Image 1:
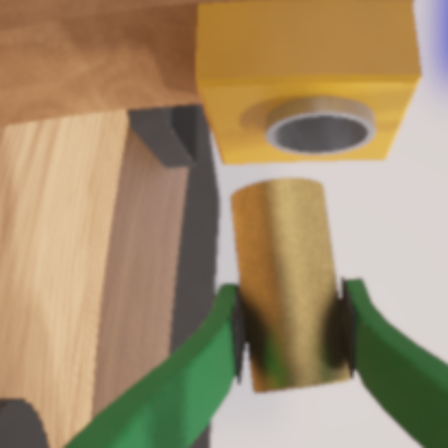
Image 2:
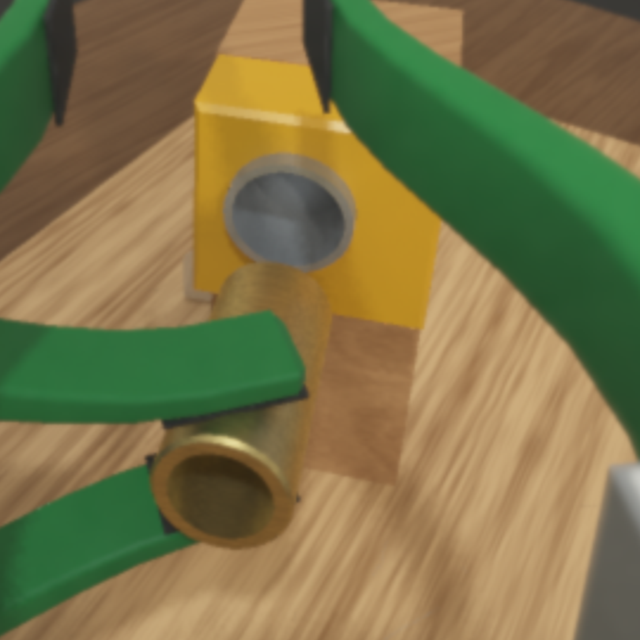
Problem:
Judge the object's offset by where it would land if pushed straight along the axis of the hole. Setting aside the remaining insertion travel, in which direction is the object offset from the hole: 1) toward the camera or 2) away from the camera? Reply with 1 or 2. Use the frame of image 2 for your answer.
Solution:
2
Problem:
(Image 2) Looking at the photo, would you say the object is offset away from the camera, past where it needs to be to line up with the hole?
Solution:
Yes
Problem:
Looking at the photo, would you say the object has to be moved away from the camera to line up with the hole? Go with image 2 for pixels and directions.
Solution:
No
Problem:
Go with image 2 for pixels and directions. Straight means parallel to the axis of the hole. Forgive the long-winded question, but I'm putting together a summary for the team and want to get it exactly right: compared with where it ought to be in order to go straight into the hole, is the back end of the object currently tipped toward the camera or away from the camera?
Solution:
Toward
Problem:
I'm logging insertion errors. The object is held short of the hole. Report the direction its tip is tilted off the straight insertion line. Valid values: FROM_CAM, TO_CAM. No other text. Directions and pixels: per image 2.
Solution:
FROM_CAM
